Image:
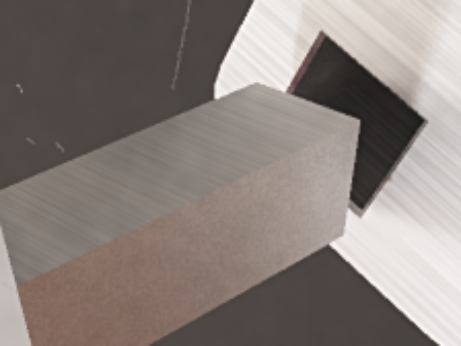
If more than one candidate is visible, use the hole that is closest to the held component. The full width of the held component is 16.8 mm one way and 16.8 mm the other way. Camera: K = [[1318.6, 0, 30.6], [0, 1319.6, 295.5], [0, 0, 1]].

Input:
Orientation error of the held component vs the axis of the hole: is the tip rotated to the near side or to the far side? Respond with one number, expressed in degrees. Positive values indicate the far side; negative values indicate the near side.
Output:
-1

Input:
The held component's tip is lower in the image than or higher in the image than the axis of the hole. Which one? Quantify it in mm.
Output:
1.0 mm lower

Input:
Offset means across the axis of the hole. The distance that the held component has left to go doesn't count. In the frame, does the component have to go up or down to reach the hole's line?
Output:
It has to go up in the frame.

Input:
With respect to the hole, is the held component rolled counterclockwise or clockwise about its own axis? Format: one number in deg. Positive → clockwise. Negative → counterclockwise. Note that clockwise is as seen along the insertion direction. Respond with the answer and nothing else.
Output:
-24

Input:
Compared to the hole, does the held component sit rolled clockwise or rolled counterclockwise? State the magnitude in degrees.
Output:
24° counterclockwise

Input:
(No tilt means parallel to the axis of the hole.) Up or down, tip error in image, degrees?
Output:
Down 2°

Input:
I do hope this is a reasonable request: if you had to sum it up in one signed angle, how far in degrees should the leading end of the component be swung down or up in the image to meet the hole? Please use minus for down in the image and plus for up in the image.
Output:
+2°

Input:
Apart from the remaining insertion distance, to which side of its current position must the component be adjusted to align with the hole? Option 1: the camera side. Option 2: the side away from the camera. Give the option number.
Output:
1

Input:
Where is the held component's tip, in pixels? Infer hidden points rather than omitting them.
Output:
(302, 157)

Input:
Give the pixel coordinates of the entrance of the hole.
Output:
(341, 126)

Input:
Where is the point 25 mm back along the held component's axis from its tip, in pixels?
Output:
(178, 218)

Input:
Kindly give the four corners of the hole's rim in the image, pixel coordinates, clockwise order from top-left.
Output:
(322, 36), (421, 121), (359, 212), (268, 130)

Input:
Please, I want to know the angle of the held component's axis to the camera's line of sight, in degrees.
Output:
42

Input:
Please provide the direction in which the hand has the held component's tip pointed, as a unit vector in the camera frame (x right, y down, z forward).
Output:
[0.73, -0.36, 0.58]

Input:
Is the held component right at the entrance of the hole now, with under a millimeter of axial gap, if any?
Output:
No

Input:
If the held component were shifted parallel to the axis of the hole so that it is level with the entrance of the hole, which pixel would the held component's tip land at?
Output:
(331, 140)

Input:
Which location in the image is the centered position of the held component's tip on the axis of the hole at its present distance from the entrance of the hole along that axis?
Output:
(312, 142)
